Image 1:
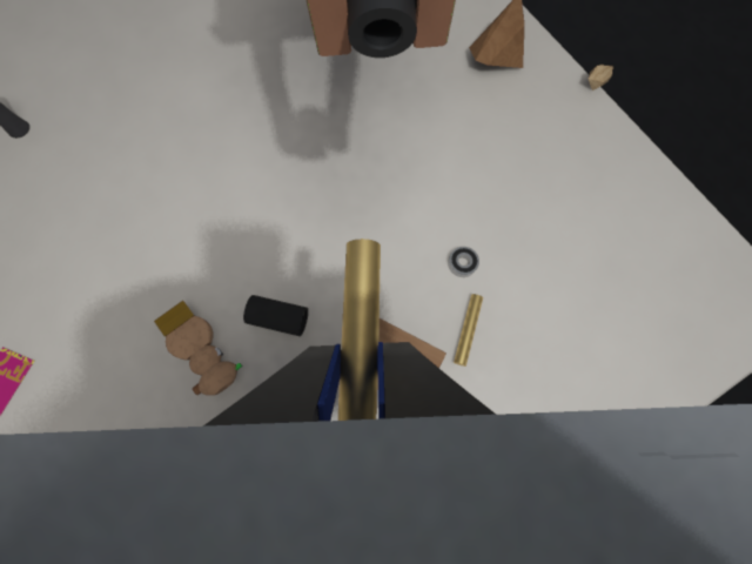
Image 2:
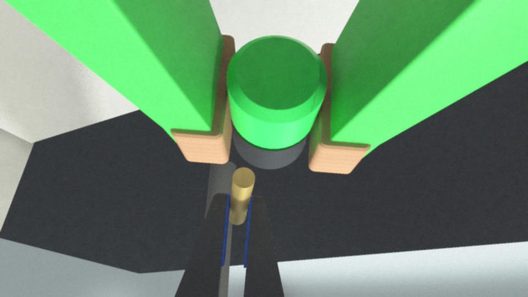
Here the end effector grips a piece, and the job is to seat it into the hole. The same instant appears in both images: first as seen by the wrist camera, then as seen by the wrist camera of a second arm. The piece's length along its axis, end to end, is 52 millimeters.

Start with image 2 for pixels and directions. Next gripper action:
Swing the piece's back end 4° to the right and 8° further from the camera, pivoting on its tip. Move the piece 7.6 mm to the right and 4.0 mm nearer to the camera. Then guide it straight in.
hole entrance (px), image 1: (382, 35)
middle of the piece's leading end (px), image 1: (363, 245)
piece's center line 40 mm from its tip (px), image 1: (357, 404)
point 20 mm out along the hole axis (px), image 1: (386, 103)
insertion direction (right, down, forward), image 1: [-0.04, -0.99, 0.14]
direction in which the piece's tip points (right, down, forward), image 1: [0.03, -0.96, 0.28]
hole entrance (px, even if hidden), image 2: (269, 134)
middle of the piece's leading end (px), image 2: (243, 177)
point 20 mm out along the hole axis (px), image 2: (266, 158)
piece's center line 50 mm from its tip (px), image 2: (237, 215)
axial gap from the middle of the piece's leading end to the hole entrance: 57.5 mm
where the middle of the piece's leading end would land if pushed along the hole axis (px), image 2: (240, 119)
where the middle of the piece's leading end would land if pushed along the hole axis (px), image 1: (354, 46)

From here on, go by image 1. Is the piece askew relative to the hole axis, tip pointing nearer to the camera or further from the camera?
further
